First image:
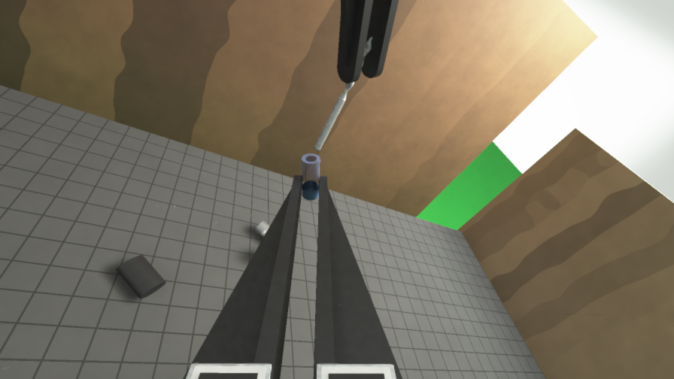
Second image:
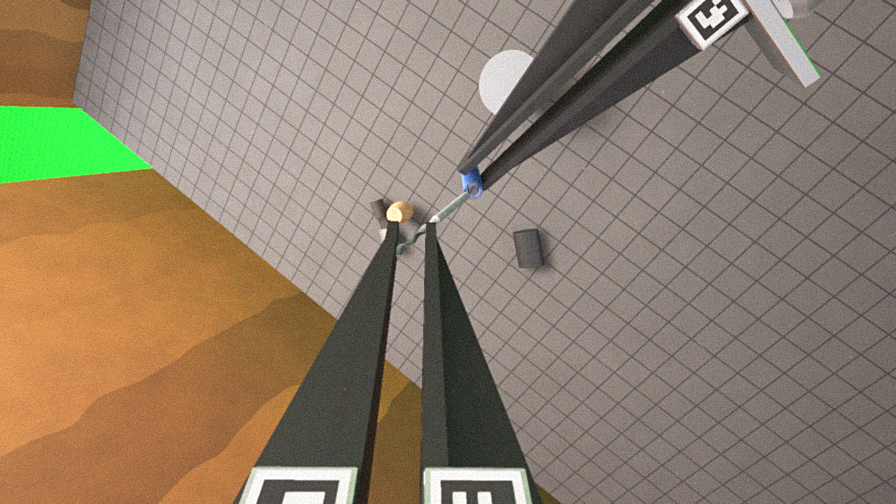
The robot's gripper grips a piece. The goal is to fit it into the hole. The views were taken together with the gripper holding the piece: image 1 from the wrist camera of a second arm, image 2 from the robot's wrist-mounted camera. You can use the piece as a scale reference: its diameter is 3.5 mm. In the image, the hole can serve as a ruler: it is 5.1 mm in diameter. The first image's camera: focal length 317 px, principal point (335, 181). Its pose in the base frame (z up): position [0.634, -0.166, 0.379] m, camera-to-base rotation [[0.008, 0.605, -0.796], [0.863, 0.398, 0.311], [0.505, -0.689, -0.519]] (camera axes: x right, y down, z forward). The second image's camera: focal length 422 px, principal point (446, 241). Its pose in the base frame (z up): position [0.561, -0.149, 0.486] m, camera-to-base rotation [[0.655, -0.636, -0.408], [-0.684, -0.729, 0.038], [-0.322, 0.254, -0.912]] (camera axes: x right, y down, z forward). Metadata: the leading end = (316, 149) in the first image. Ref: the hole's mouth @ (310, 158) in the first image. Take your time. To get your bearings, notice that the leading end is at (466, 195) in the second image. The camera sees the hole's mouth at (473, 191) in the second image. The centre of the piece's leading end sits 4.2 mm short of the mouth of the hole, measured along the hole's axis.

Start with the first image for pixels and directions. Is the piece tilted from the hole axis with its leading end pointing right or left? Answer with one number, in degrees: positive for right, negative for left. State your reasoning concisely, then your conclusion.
Leading end at (316, 149)
50 mm back along its center line: (366, 50)
If it were straight, that would be at (318, 38)
The difference has a component of 51.7 px right
At about 2.4 px/mm, that's 51.7 / 2.4 = 21.5 mm
Its back end leans asin(21.5 / 50) = 25° that way, so its leading end points left
Answer: -25
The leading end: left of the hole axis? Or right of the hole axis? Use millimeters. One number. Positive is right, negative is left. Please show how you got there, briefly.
Leading end at (316, 149), hole at (310, 158)
Gap along the axis ≈ 4.2 mm
Pushed straight in, it lands at (316, 156)
Its miss has a component of 5.7 px right
Scale that way ≈ 2.06 px/mm
Offset = 5.7 / 2.06 = 2.8 mm
Answer: 2.8
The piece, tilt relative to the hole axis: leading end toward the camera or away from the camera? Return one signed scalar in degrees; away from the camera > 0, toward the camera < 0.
-20
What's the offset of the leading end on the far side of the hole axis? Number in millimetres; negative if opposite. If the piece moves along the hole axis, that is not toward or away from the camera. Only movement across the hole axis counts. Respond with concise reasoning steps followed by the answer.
The first image: leading end at (316, 149), hole at (310, 158)
The second image: leading end at (466, 195), hole at (473, 191)
Let g be the gap along the axis, d the offset away from the first image's camera, and s the offset to the right in the first image
s ≈ 2.8 mm
In the first image it looks 4.5 mm out along the axis: 0.84 g + 0.55 d - 0.01 s = 4.5
In the second image it looks -3.2 mm across the axis (right is positive): -0.76 d - 0.65 s = -3.2
Solving: g = 4.2 mm, d = 1.8 mm
Answer: 1.8
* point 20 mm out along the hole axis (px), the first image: (310, 120)
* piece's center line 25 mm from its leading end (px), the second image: (437, 218)
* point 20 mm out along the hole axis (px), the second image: (477, 213)
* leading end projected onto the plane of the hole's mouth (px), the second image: (466, 190)
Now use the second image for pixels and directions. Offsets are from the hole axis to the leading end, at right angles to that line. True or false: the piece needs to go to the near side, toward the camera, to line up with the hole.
False
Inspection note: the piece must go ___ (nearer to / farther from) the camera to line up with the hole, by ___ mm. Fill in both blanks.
Farther from, 0.8 mm
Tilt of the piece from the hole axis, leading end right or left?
right
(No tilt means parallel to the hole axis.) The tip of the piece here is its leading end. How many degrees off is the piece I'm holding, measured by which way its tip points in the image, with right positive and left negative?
31°
